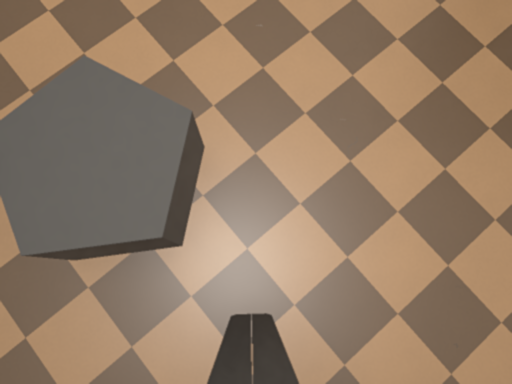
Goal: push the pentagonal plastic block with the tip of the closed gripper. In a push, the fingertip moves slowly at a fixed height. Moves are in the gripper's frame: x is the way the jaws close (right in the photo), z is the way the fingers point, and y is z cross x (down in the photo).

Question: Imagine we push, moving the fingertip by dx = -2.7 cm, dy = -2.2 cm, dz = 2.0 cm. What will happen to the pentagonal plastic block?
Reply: It slides along with almost no turn.
